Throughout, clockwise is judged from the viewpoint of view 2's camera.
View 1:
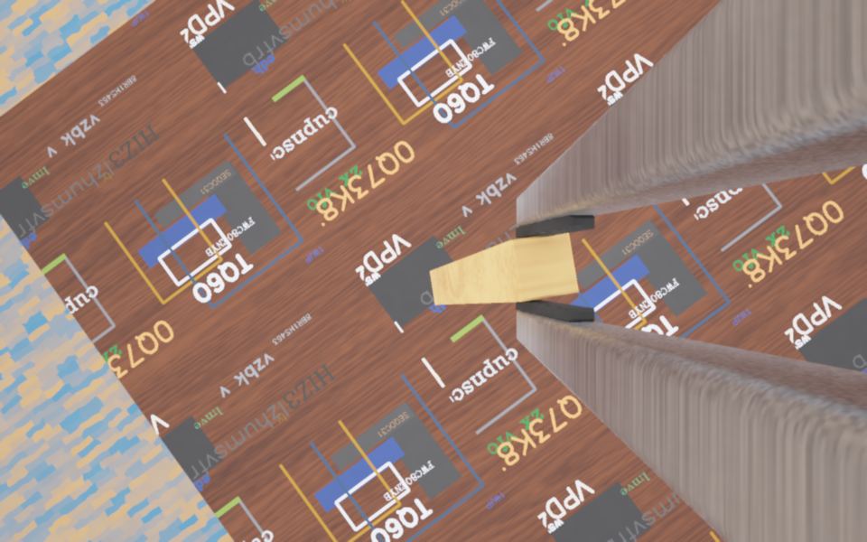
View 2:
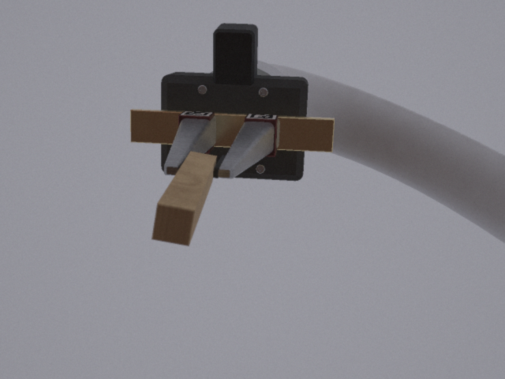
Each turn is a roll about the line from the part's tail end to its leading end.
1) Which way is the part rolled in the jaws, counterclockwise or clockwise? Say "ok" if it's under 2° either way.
clockwise
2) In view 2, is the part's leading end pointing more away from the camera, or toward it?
toward
